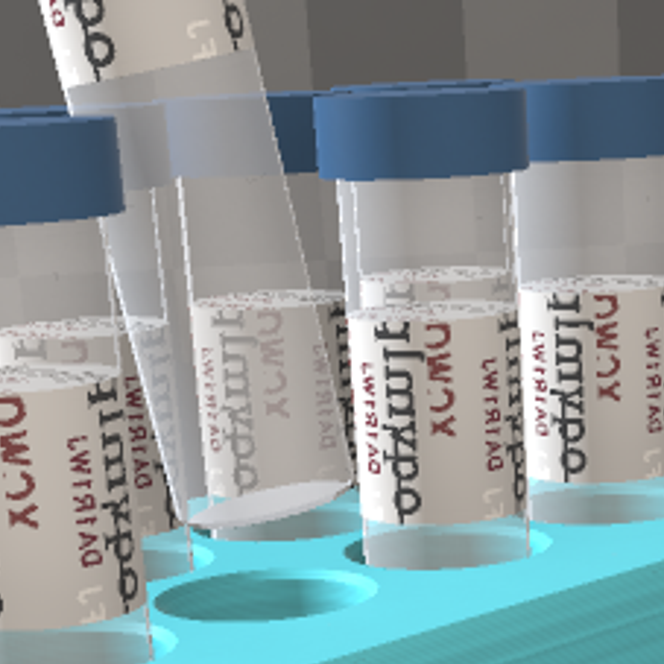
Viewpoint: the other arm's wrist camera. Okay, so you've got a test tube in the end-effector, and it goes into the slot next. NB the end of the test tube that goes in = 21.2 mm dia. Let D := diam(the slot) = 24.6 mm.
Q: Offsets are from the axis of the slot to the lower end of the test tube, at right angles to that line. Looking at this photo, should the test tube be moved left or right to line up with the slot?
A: It should be moved left.
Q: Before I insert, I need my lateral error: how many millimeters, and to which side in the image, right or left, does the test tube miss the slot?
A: 1.2 mm, right
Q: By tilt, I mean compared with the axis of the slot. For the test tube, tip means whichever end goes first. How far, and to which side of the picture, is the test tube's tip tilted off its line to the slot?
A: 8.9° to the right
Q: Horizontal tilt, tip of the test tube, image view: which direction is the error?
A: Right
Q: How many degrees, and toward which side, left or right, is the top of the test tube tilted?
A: 8.9 degrees, left
